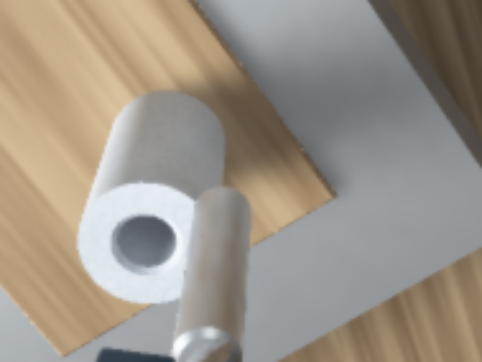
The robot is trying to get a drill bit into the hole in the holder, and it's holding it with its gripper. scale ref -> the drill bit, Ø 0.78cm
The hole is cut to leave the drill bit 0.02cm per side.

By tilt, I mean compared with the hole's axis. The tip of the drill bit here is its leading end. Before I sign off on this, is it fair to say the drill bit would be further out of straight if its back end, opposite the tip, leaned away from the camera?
Yes
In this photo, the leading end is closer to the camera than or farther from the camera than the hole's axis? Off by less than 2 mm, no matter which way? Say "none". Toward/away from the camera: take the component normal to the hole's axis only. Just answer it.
closer
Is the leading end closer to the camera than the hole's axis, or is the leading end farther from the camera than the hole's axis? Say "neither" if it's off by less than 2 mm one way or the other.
closer
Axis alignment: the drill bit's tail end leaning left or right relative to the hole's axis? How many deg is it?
0°
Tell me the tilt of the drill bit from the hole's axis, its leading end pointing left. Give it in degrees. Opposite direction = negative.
0
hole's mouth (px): (146, 244)
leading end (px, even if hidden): (222, 208)
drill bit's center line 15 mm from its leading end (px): (215, 275)
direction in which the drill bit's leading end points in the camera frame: [0.02, -0.41, 0.91]
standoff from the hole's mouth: 1.6 mm
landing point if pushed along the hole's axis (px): (223, 202)
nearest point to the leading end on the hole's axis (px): (145, 250)
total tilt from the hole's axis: 4°
